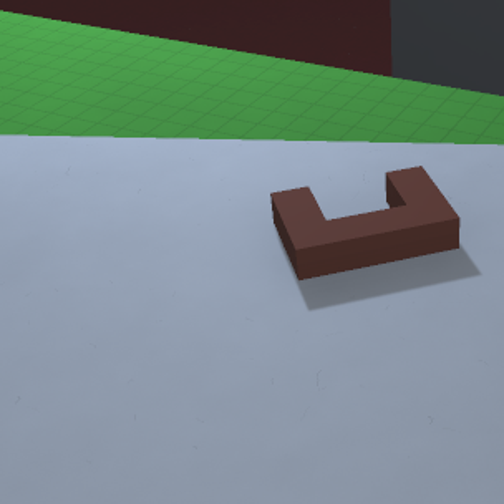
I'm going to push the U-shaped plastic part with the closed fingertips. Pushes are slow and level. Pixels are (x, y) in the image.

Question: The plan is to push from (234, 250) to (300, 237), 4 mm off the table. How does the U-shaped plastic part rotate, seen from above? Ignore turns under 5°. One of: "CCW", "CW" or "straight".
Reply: straight
